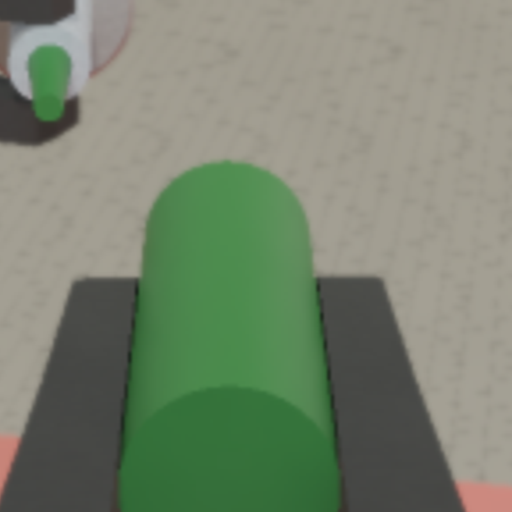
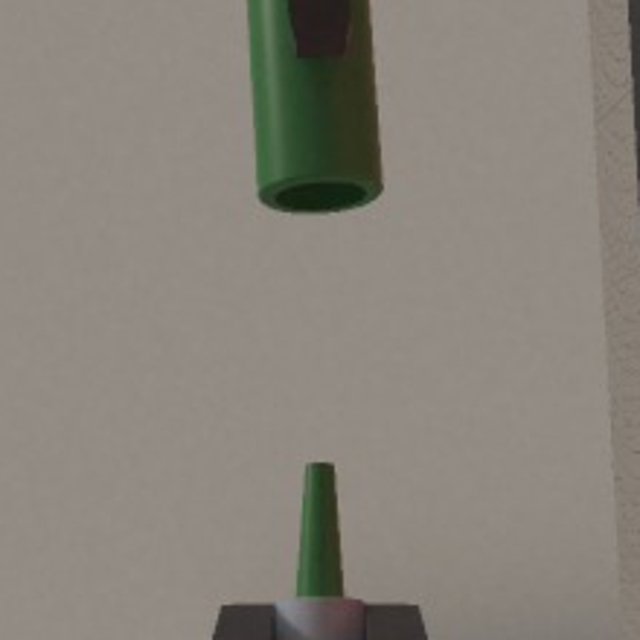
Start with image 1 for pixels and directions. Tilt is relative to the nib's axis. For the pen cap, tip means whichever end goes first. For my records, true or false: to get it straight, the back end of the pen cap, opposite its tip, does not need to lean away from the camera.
False
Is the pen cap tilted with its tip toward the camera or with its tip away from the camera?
It's tilted 4° with its tip away from the camera.
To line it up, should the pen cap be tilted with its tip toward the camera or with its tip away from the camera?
Tilt it 4° with its tip toward the camera.
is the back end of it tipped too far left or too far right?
left
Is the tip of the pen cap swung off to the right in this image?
Yes.
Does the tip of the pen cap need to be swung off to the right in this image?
No.
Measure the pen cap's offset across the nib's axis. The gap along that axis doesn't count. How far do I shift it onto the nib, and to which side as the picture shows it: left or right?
12 mm to the left
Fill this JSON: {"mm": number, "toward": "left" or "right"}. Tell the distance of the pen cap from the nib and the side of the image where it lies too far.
{"mm": 12, "toward": "right"}
